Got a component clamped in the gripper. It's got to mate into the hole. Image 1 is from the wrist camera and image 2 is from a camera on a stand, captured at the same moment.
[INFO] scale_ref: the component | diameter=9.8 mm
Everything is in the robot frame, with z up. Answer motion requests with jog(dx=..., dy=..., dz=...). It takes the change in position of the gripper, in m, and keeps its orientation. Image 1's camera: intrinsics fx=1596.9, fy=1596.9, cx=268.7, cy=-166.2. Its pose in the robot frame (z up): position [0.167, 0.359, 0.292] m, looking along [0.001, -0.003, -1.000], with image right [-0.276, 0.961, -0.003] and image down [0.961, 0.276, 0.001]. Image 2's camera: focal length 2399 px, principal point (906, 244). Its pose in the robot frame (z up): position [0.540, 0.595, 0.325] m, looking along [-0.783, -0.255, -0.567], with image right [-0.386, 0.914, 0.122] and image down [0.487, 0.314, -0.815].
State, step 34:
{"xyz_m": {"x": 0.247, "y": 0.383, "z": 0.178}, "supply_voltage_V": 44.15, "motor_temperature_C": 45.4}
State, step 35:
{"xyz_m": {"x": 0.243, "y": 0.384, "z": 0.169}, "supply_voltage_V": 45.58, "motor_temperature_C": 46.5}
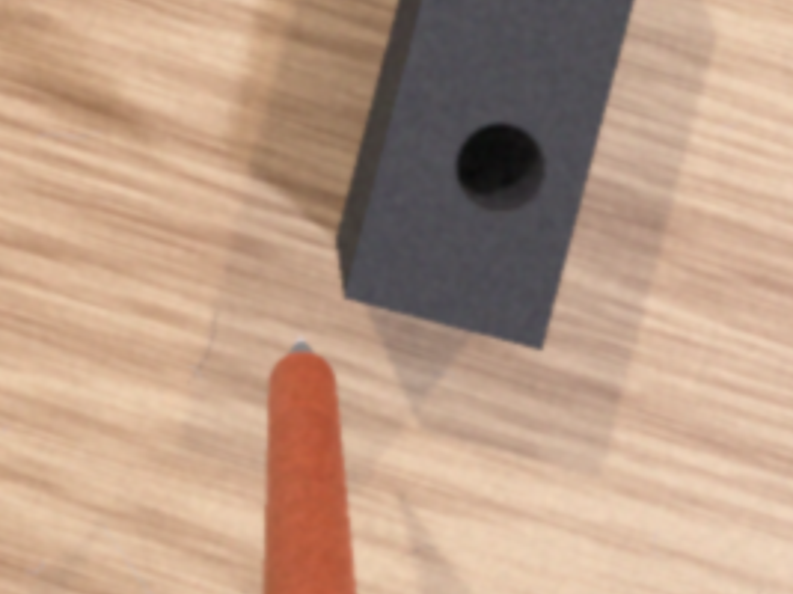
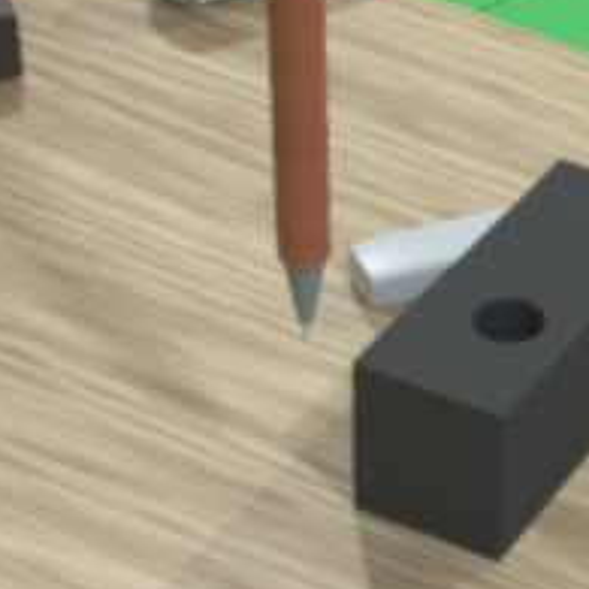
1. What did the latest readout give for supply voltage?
45.58 V

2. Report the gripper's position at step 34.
{"x": 0.247, "y": 0.383, "z": 0.178}

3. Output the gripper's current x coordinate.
0.243 m
